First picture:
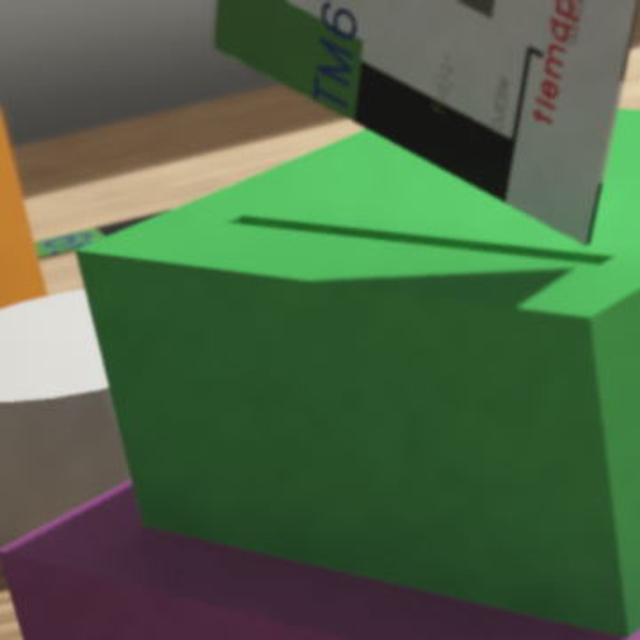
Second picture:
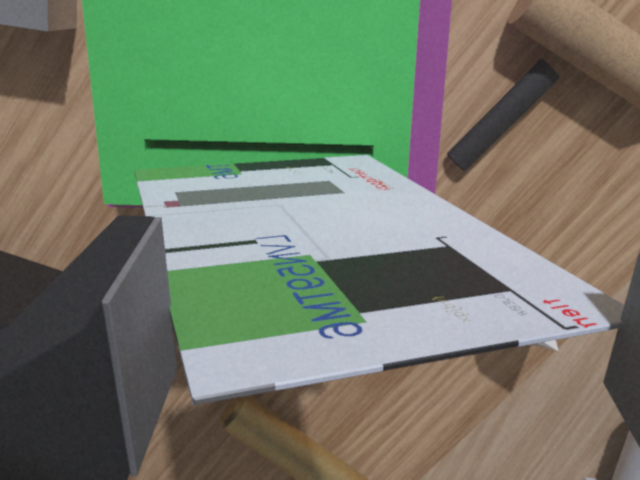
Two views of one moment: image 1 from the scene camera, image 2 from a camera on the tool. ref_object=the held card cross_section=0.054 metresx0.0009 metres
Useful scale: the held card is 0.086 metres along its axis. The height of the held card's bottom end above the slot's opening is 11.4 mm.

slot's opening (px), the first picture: (408,238)
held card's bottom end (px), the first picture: (394,143)
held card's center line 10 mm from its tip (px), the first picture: (405,59)
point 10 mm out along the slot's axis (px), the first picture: (394,152)
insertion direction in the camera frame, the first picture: [0.11, 0.87, 0.49]
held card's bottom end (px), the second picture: (257,163)
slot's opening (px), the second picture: (258,147)
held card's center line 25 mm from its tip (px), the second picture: (288,194)
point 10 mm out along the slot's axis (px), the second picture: (253,157)
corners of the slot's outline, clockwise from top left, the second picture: (144,139), (373,145), (373,156), (145,150)
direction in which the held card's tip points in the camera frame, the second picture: [-0.33, -0.34, 0.88]
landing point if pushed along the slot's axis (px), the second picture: (263,152)
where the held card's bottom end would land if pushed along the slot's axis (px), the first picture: (411,242)
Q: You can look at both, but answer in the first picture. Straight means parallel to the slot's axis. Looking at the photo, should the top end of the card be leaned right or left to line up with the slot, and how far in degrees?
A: Left, 15°
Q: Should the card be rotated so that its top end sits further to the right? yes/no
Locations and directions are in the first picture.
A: no
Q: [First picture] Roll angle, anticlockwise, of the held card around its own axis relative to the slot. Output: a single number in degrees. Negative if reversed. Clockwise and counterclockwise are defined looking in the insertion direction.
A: 0
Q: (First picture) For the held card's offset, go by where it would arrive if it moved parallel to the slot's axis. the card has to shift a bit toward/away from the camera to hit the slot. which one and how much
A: away, 1.5 mm
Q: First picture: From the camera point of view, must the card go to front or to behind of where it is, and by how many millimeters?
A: To behind, 1.5 mm
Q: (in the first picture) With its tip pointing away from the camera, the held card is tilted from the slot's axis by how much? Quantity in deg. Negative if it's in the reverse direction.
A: 14
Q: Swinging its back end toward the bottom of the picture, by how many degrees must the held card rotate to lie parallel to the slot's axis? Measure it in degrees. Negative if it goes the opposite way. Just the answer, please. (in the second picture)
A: 0
